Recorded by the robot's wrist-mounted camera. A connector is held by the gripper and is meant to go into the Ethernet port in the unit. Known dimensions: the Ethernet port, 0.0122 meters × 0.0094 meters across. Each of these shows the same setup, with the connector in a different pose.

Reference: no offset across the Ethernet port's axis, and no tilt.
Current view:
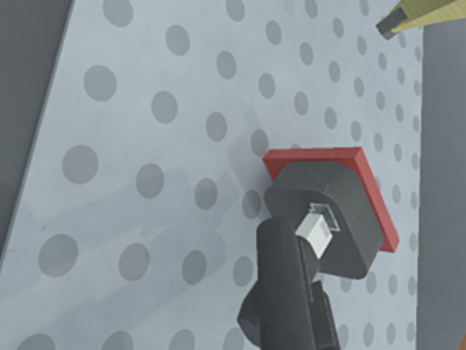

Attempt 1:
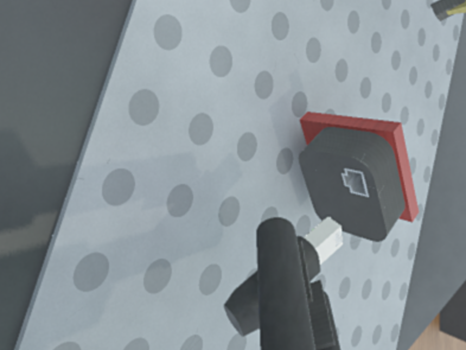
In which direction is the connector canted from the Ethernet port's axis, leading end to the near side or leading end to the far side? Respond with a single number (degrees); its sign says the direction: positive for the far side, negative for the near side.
-8.0
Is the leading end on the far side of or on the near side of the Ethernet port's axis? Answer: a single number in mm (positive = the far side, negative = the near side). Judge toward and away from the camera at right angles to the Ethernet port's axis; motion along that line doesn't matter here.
-4.2
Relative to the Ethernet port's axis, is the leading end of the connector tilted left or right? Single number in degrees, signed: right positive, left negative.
9.7
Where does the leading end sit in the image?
(335, 230)
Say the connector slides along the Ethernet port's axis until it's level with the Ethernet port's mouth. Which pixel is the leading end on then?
(369, 184)

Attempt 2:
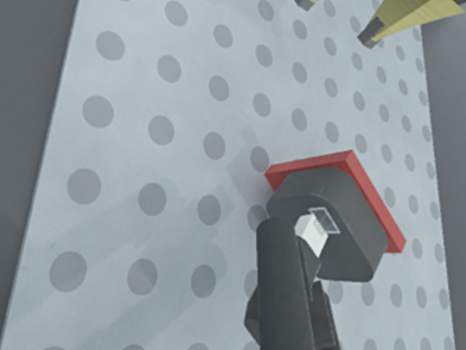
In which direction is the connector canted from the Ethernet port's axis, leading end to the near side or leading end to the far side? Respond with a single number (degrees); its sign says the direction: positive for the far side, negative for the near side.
5.6
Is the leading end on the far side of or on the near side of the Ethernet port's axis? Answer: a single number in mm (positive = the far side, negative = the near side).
-3.3
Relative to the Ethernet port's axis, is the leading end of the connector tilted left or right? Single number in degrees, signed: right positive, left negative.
-4.2
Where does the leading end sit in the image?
(314, 225)
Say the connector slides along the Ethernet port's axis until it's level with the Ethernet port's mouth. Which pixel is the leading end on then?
(321, 213)

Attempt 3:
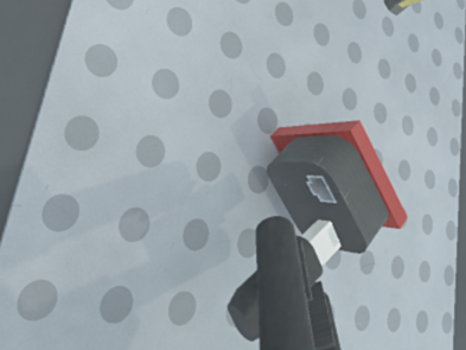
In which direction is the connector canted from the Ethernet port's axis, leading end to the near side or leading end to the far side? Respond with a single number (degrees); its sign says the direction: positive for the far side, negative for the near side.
4.4
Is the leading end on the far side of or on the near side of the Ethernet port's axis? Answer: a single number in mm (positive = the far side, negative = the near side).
4.3
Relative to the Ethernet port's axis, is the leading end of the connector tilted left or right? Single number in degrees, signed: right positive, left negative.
5.7
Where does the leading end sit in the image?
(329, 232)
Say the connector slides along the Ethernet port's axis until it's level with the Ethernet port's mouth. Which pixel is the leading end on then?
(343, 214)

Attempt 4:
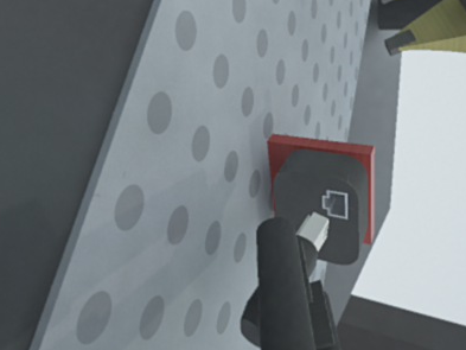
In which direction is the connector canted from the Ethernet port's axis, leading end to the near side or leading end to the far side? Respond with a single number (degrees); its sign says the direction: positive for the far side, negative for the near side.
-10.3
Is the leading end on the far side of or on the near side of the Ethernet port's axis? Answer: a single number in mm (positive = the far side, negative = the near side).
-2.8
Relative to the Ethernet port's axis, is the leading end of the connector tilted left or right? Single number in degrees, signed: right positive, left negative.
7.2
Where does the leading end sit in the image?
(320, 224)
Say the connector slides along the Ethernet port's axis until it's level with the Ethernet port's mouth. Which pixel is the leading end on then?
(332, 196)

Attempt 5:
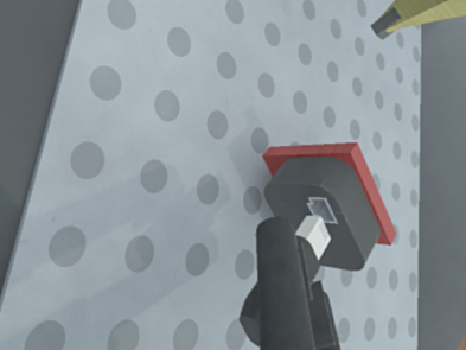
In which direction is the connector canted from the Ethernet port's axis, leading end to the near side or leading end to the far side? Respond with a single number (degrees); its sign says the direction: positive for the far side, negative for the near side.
4.1
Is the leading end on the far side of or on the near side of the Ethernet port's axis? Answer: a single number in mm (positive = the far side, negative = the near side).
-2.2
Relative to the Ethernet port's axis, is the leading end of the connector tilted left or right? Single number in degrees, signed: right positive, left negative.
-0.5
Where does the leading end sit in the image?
(318, 226)
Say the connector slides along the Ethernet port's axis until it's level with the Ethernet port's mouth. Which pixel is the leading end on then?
(329, 210)

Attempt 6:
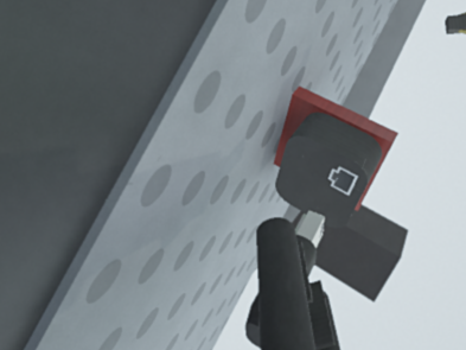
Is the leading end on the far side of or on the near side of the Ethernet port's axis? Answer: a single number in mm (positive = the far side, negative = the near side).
1.0
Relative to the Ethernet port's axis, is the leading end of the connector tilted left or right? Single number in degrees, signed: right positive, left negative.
-2.8
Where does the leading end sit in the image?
(316, 222)
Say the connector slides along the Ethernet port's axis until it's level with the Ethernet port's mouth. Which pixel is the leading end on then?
(340, 180)

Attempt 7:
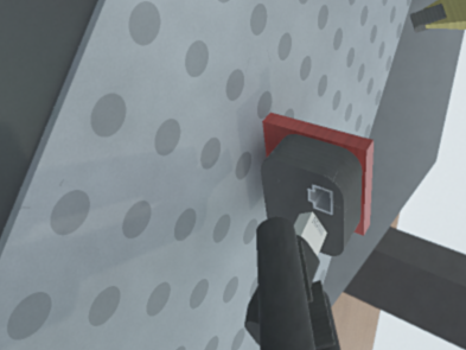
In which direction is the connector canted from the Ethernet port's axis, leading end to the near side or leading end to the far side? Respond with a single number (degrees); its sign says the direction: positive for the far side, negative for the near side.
4.5
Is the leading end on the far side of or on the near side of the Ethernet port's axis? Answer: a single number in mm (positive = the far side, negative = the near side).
5.1
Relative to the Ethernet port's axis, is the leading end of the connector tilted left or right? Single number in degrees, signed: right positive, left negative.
-6.2
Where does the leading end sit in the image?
(313, 223)
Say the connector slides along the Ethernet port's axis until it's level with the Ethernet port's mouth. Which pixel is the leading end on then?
(322, 208)
